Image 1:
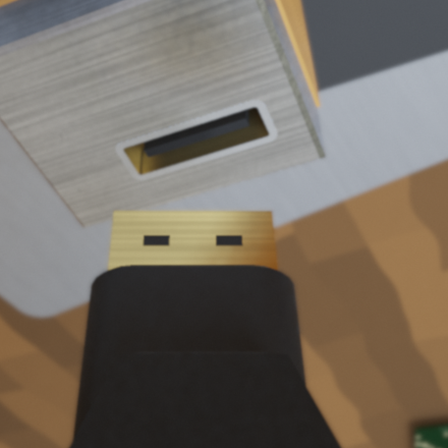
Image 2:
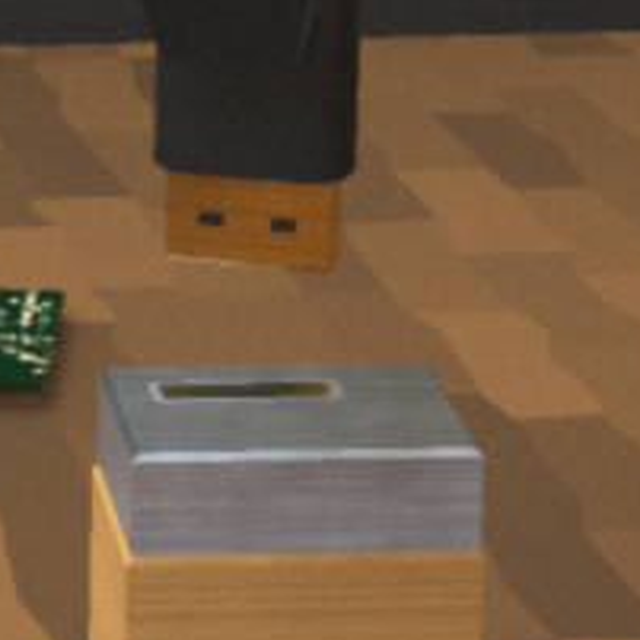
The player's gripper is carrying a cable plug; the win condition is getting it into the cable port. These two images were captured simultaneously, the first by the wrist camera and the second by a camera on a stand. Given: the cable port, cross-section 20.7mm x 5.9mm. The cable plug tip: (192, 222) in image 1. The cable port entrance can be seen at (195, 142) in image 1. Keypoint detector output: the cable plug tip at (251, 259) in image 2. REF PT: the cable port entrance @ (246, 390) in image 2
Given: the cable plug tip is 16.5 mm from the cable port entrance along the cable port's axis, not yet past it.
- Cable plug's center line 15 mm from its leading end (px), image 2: (255, 135)

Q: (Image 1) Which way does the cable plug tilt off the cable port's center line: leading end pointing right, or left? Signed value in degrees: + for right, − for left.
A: 0
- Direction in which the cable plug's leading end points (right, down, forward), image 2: [-0.01, 0.94, 0.33]
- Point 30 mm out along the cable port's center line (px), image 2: (253, 146)
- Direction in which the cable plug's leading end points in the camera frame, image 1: [0.00, -0.70, 0.71]

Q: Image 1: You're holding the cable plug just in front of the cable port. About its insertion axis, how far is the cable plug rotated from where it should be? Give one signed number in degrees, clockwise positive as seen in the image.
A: +23°

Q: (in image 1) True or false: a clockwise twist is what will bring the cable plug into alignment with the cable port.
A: False

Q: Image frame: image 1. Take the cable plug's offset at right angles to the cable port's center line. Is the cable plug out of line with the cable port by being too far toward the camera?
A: Yes

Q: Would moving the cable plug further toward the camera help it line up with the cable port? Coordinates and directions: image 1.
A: No
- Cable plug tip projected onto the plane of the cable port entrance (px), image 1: (192, 137)
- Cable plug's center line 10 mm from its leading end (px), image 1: (192, 285)
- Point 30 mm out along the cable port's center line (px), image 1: (196, 313)
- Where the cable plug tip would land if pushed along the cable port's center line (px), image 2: (247, 392)
